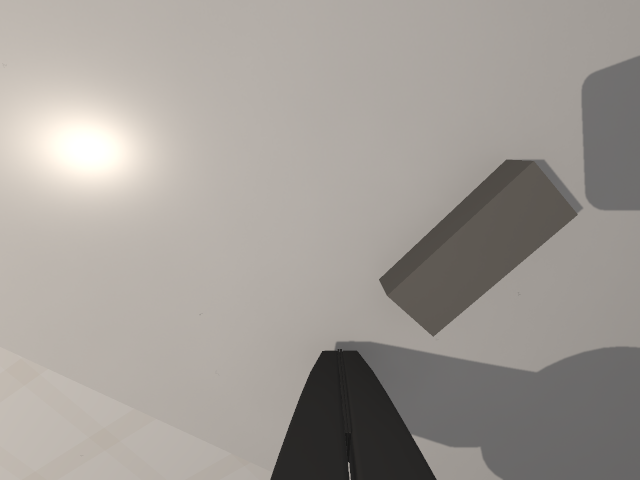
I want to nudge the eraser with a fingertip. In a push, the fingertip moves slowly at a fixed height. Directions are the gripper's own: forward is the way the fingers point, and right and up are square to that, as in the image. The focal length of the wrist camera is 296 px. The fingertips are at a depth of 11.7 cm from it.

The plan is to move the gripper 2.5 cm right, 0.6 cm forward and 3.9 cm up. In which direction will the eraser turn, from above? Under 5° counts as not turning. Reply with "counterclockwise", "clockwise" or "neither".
clockwise

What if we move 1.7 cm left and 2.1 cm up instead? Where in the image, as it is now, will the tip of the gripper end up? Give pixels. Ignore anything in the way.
[295, 322]
